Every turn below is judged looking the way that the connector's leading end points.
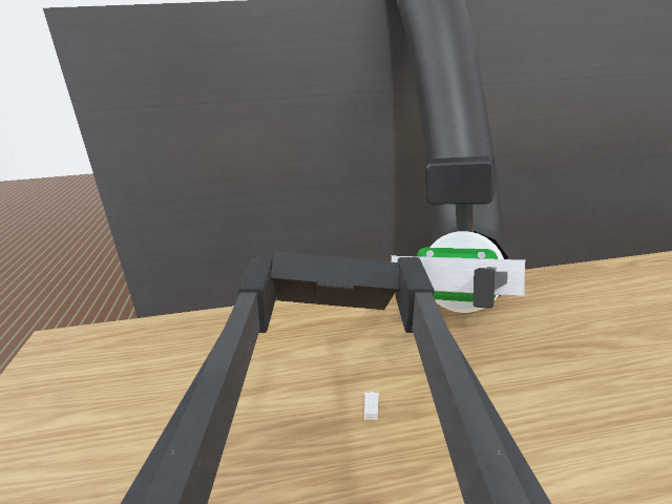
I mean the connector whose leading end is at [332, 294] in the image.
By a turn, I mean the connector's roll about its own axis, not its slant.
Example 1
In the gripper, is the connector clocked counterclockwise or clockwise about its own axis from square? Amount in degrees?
Clockwise, 4°
